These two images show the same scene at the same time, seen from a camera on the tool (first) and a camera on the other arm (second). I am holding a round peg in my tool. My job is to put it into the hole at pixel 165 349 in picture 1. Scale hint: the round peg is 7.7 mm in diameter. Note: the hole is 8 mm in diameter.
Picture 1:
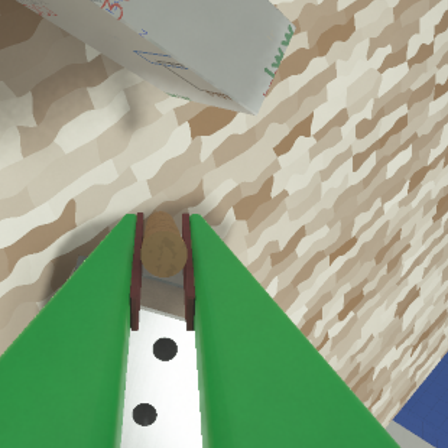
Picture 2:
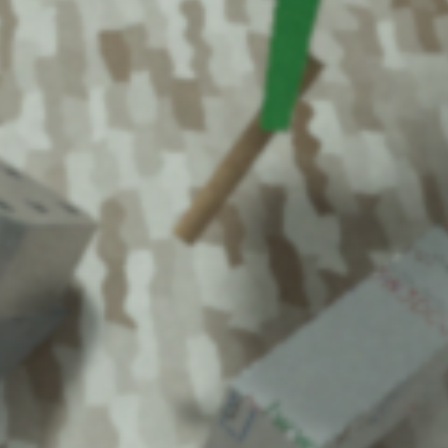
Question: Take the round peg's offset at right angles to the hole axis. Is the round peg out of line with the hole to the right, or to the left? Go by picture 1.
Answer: left
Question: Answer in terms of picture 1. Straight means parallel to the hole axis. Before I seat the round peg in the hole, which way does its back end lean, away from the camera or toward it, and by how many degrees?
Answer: Toward the camera, by 6 degrees.
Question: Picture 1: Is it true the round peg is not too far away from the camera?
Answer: Yes
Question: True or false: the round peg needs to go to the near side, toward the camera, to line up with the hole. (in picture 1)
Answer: False
